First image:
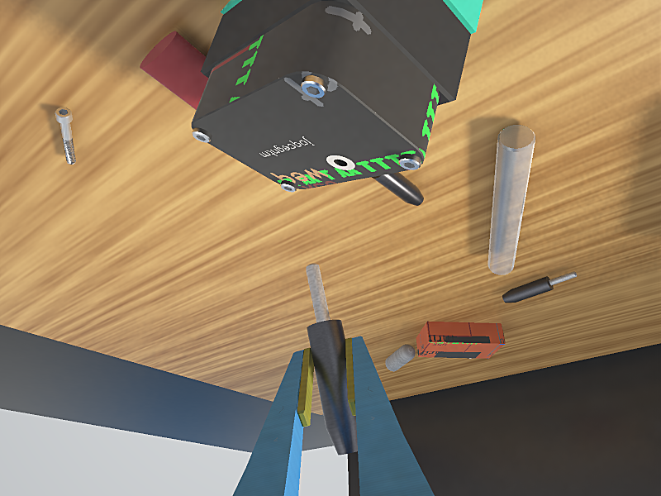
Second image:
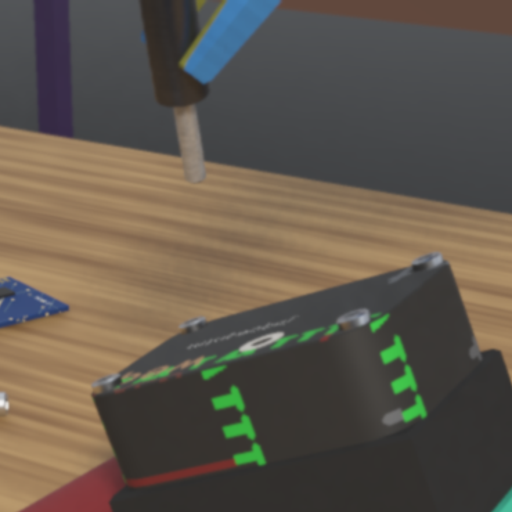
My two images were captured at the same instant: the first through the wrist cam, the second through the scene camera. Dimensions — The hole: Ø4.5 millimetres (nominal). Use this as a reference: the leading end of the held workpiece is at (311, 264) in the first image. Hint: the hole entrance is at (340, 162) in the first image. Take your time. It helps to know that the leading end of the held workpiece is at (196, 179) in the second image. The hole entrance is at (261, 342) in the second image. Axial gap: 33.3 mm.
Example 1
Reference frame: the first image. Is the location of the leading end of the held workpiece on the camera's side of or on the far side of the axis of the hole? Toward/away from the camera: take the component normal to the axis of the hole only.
far side
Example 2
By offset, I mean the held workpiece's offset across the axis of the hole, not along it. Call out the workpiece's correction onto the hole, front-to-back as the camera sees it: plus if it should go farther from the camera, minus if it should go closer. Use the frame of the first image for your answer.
-1 mm
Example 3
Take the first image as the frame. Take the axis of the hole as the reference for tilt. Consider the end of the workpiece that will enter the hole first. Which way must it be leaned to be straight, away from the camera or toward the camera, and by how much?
Toward the camera, 8°
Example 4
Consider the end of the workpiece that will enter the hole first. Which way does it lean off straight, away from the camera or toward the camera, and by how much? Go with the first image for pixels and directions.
Away from the camera, 8°
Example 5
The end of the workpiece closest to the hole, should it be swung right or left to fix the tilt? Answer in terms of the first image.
It should be swung right.
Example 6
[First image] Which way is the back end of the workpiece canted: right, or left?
It's canted right.
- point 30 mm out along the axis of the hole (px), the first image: (314, 253)
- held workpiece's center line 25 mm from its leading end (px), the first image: (329, 349)
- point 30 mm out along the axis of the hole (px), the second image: (206, 194)
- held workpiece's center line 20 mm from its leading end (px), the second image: (180, 84)
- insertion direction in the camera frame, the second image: [0.35, 0.91, 0.19]
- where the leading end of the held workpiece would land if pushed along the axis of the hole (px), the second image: (257, 343)
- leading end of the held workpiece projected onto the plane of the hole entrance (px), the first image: (341, 164)
